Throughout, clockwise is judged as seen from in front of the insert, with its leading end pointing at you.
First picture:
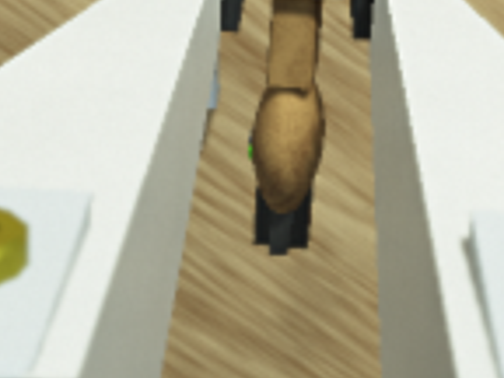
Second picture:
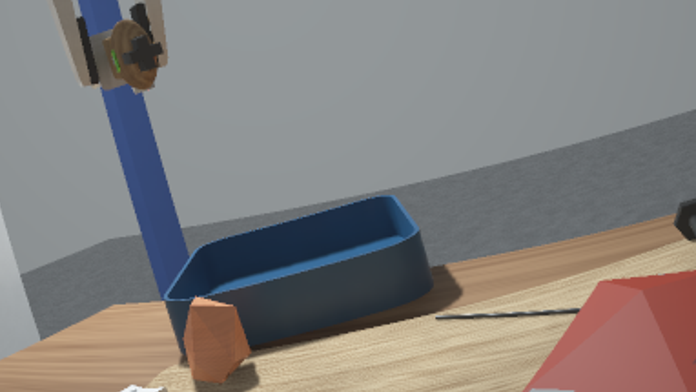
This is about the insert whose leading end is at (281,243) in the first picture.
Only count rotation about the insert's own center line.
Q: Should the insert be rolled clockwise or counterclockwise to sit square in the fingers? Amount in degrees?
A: 5° clockwise
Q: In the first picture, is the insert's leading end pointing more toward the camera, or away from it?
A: away
